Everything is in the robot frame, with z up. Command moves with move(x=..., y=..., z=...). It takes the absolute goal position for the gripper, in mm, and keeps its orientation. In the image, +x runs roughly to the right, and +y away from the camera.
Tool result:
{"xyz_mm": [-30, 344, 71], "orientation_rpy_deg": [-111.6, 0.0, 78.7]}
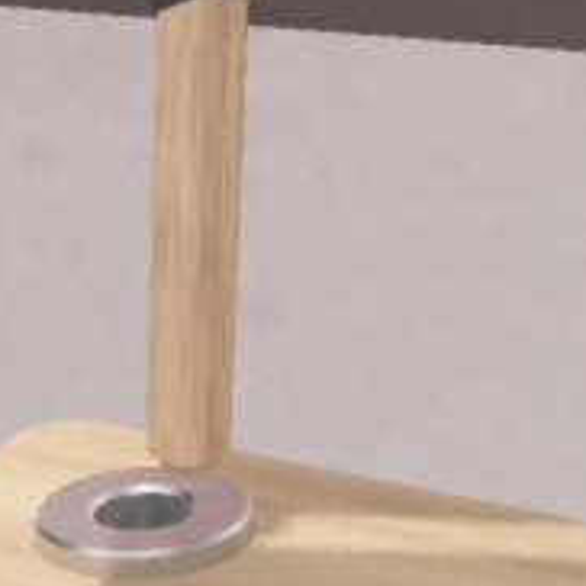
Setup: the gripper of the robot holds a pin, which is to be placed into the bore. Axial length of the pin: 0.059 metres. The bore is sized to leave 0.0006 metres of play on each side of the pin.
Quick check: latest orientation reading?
[-111.6, 0.0, 78.7]
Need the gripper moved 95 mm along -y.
move(x=-30, y=249, z=71)
